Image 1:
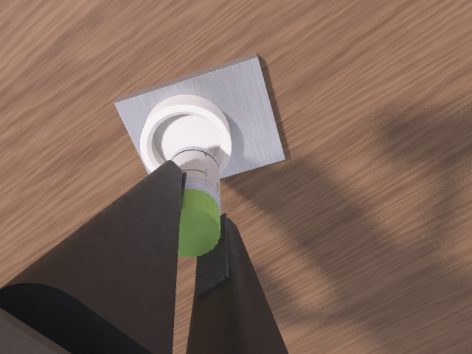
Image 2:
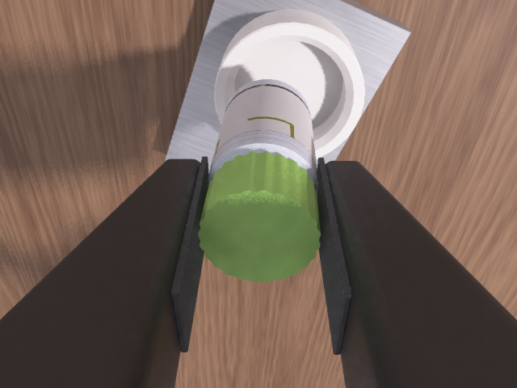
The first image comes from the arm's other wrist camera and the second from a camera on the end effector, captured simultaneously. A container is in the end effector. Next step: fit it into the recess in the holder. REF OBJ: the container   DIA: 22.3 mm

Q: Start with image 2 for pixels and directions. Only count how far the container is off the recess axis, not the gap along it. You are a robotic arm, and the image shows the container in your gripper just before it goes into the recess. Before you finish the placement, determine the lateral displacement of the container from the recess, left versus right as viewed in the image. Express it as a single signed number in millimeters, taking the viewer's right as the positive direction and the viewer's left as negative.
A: -5.5 mm
